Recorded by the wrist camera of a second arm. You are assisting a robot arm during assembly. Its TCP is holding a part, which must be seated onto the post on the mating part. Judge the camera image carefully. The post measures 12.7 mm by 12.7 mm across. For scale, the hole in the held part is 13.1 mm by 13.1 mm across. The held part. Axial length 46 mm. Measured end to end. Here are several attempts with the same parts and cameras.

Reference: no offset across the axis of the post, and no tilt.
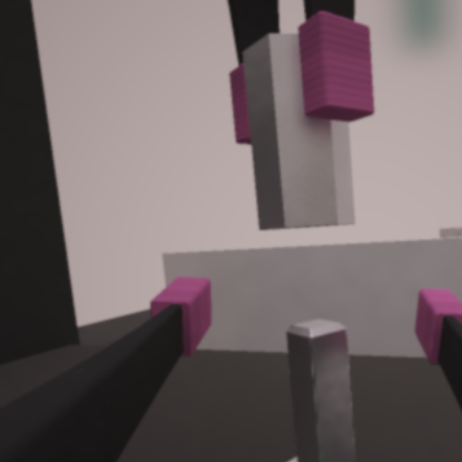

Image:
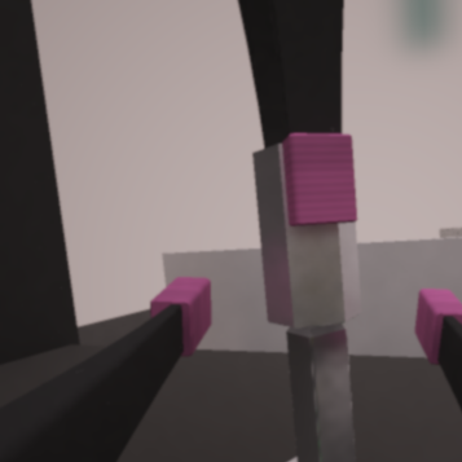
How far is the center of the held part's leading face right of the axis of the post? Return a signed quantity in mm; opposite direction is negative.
0
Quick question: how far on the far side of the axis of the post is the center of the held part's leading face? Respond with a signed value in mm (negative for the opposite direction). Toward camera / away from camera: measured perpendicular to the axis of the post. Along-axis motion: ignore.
0
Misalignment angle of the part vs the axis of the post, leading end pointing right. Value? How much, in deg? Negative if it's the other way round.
0
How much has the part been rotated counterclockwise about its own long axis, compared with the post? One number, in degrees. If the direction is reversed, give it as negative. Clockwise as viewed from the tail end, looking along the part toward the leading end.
0
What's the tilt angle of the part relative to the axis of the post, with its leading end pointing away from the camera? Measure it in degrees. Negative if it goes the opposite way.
0
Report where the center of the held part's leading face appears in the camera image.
x=315, y=317
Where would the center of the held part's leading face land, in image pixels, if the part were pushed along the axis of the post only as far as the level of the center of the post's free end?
x=316, y=323
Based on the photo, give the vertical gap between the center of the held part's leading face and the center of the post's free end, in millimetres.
2 mm

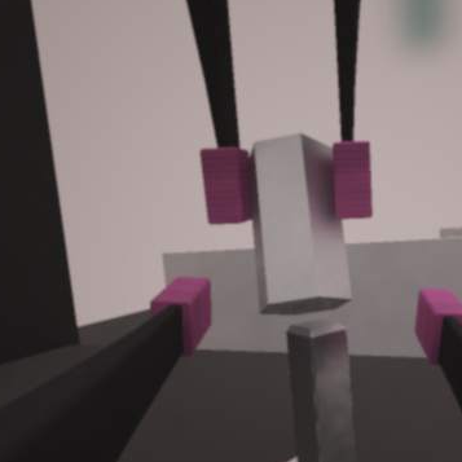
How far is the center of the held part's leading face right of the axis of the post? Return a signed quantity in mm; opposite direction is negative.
-2
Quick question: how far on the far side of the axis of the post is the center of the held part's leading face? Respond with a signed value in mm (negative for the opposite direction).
-1
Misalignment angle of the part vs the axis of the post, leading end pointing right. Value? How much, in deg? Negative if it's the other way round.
2
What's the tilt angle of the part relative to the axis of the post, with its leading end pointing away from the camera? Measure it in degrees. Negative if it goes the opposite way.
-19
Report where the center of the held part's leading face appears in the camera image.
x=305, y=307
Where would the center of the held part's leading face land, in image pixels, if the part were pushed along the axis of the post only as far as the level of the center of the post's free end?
x=306, y=325
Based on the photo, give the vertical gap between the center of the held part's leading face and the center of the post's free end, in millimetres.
5 mm

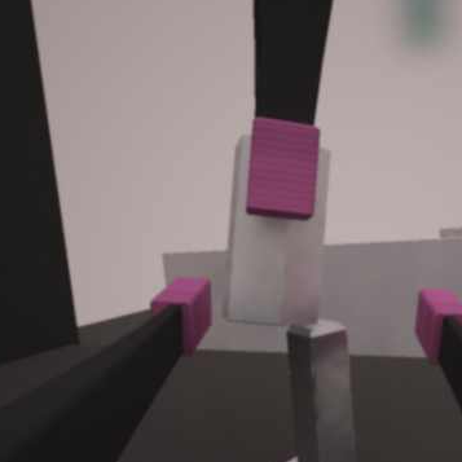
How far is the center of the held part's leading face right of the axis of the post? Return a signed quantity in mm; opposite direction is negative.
-12
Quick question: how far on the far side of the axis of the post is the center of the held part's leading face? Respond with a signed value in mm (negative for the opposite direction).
-5
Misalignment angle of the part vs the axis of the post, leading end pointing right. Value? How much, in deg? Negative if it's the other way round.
-9
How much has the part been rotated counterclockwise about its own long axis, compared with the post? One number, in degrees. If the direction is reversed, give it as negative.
-18
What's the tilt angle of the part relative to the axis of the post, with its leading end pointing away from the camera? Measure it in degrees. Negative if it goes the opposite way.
-6
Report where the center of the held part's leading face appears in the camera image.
x=269, y=320
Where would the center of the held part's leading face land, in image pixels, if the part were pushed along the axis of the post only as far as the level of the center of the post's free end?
x=270, y=331
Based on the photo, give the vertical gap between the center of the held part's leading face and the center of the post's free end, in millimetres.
3 mm

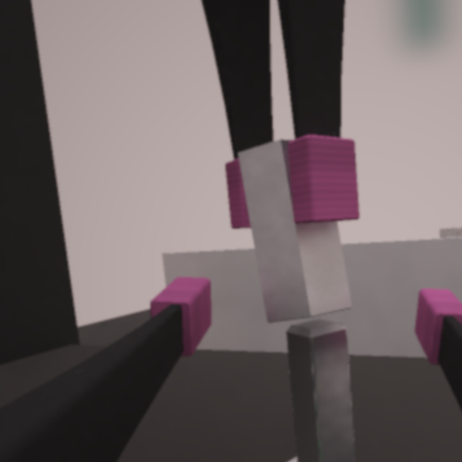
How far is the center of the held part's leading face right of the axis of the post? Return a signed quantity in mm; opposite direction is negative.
-1
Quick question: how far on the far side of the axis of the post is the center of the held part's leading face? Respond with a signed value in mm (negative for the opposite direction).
1
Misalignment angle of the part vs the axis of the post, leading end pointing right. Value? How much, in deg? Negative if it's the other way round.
5
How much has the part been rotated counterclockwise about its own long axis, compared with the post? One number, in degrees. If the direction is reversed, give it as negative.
27
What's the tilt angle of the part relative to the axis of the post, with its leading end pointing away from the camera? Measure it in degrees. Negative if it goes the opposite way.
-7
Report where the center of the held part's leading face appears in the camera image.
x=309, y=314
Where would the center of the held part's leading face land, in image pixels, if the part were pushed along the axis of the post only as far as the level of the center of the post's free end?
x=310, y=323
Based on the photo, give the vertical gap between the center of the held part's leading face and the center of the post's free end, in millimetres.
3 mm
